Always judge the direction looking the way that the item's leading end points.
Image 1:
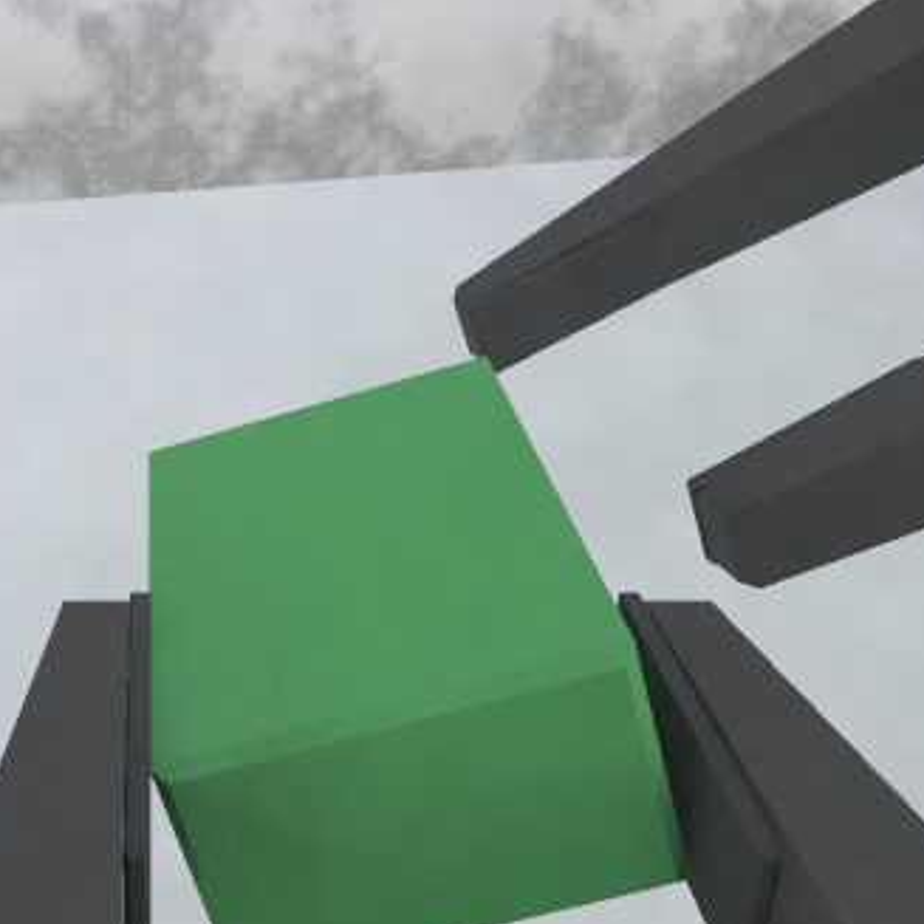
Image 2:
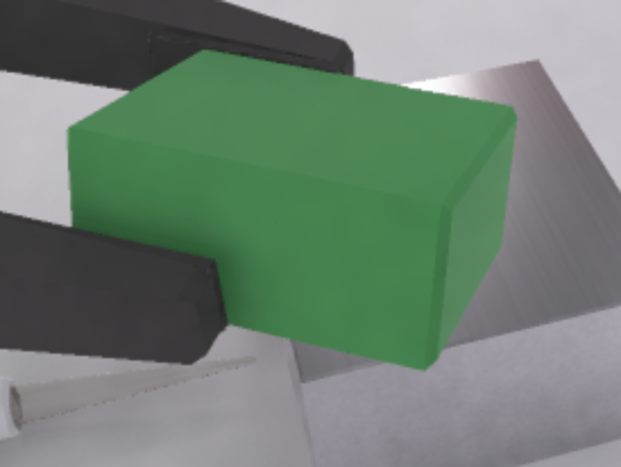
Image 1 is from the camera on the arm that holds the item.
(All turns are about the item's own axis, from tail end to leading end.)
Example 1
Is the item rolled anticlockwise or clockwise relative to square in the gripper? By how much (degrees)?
Anticlockwise, 18 degrees
